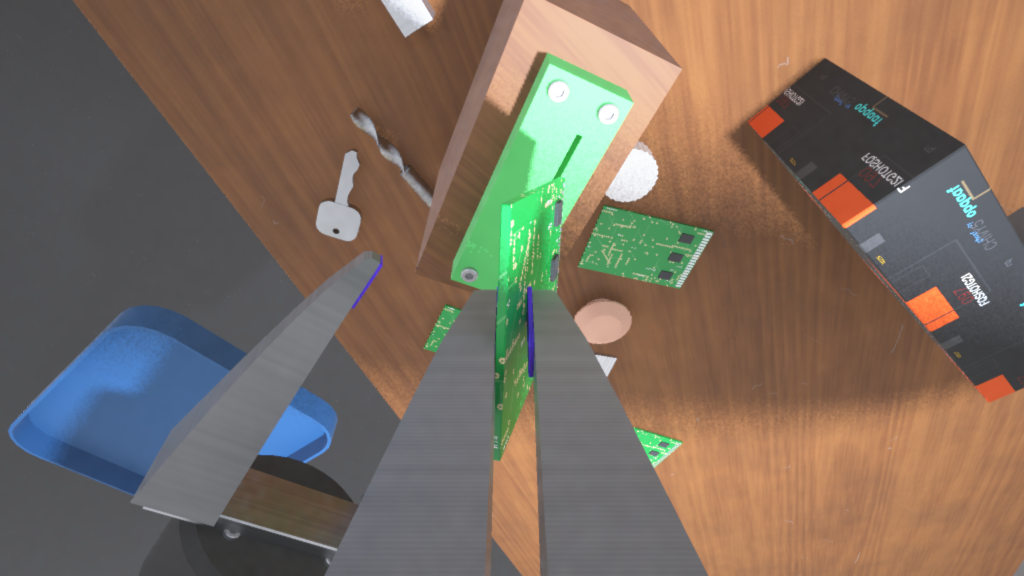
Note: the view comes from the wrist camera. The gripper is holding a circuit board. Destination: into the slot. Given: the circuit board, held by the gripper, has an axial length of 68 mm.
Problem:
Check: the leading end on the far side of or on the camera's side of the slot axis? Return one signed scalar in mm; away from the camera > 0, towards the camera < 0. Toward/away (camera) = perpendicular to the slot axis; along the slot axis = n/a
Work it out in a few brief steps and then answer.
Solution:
Leading end at (556, 256), slot at (547, 194)
Gap along the axis ≈ 32.6 mm
Pushed straight in, it lands at (550, 198)
Its miss has a component of 4.8 px away from the camera
Scale that way ≈ 2.66 px/mm
Offset = 4.8 / 2.66 = 1.8 mm
Answer: 1.8

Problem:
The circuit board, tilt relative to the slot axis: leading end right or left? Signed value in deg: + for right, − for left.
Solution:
9

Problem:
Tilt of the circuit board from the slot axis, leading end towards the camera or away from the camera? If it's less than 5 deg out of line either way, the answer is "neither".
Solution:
Away

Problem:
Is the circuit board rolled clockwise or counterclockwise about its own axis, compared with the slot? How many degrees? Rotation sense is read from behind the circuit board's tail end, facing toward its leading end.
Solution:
24 deg counterclockwise

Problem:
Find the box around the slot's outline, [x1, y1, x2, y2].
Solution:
[517, 133, 582, 246]

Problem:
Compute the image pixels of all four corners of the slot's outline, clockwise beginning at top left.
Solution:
(577, 133), (582, 136), (523, 246), (517, 244)

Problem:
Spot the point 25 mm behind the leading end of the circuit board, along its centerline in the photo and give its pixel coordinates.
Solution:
(542, 277)

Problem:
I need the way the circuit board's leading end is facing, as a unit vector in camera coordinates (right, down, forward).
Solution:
[0.21, -0.26, 0.94]

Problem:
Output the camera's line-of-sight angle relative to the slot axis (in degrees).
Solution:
29

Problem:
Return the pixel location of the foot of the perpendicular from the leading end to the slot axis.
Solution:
(554, 251)

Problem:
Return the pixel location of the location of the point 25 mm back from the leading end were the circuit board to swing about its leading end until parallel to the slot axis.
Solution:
(563, 315)
